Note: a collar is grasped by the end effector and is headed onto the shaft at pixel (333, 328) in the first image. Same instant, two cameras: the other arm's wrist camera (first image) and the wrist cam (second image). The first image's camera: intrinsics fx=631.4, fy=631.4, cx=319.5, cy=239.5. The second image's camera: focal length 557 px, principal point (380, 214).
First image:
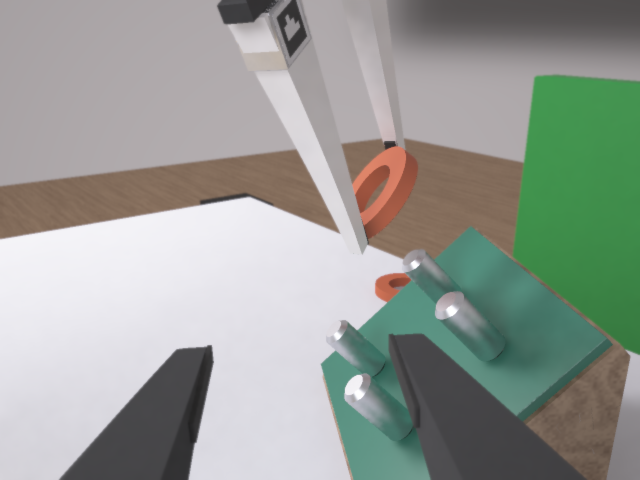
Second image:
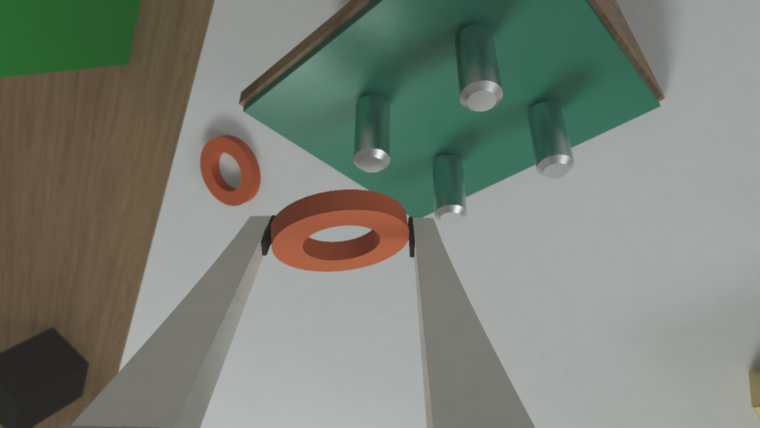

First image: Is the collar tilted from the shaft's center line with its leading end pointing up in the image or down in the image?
Up
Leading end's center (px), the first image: (382, 198)
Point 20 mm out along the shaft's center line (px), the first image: (301, 299)
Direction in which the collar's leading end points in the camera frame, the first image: [0.78, 0.52, 0.35]
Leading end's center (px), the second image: (339, 224)
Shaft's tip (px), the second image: (451, 218)
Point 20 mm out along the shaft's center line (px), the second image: (454, 263)
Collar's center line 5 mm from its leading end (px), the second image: (341, 239)
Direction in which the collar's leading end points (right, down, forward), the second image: [-0.13, -0.87, 0.47]
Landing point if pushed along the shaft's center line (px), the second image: (343, 158)
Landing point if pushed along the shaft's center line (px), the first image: (422, 239)
